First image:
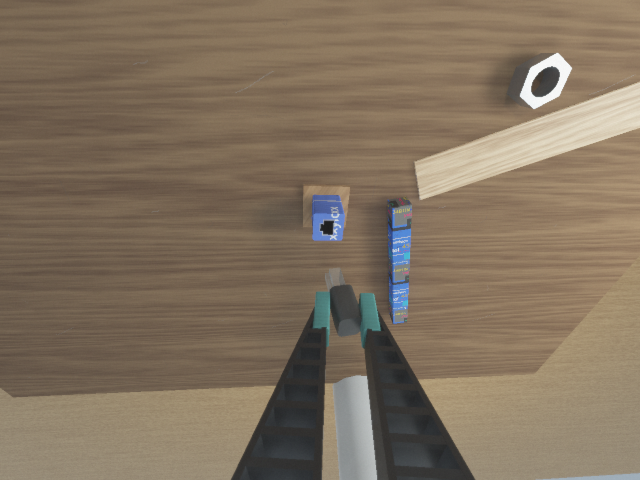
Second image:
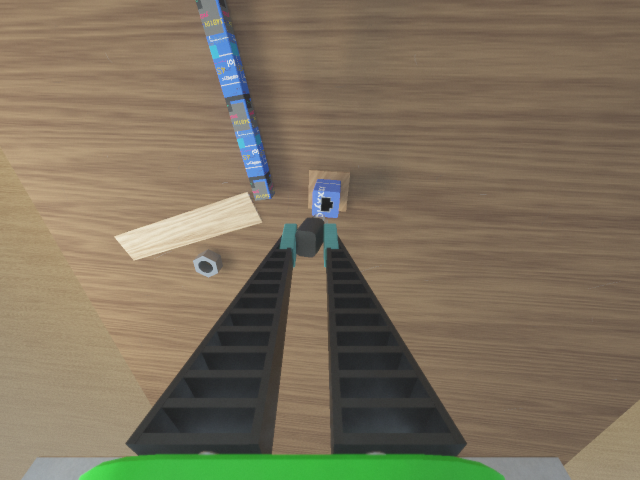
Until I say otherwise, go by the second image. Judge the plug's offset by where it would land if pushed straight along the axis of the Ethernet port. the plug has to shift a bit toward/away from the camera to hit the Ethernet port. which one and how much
away, 6 mm
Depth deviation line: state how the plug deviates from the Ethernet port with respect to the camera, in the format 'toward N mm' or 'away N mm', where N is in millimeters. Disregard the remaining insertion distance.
toward 6 mm
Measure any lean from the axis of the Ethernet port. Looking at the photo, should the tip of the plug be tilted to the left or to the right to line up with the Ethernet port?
To the left.
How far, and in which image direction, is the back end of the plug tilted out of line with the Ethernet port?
9° to the left
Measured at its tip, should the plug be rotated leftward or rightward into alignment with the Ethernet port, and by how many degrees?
Leftward, 9°
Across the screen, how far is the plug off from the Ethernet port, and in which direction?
1 mm to the left
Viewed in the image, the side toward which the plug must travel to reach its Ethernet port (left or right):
Right
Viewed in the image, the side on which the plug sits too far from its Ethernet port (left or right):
Left
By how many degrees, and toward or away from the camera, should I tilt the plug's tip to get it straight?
4 degrees, toward the camera.
